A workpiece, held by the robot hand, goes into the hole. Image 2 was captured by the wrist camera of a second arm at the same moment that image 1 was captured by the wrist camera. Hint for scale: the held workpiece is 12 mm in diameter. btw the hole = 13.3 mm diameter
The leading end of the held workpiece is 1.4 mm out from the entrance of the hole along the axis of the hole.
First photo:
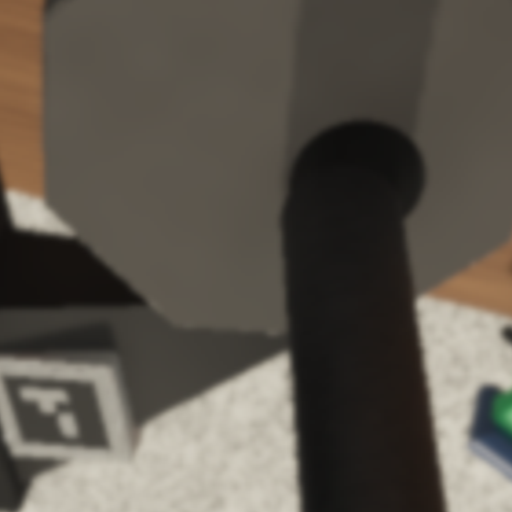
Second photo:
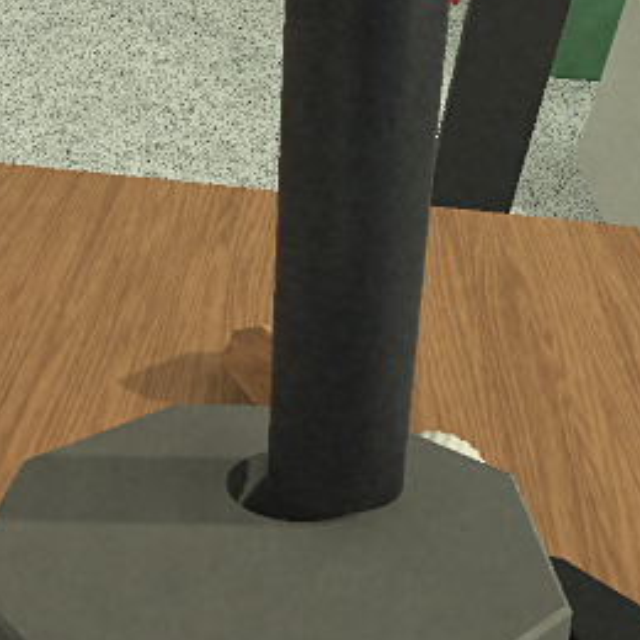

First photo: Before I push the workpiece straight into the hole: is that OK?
Not yet. Tilt the workpiece's back end 2° to the near side, pivoting on its tip. Move the workpiece 0.0020 m right and 0.0028 m to the near side. Then push it straight in.
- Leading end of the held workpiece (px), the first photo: x=341, y=217
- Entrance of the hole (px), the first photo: x=357, y=181
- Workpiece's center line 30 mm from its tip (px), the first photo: x=365, y=440
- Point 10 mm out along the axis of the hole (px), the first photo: x=365, y=243
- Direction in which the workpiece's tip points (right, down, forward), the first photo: [-0.03, -0.78, 0.63]
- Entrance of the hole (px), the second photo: x=297, y=482
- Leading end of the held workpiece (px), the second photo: x=334, y=477
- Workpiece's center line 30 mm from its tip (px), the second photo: x=356, y=142
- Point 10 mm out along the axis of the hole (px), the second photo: x=297, y=384
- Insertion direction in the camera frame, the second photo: [0.07, 0.93, 0.36]
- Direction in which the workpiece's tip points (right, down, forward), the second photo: [0.03, 0.93, 0.36]
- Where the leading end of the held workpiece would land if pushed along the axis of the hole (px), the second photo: x=334, y=490
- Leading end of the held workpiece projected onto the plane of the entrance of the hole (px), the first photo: x=340, y=209
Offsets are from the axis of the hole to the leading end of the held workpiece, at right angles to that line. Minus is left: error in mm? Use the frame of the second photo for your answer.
3.3 mm
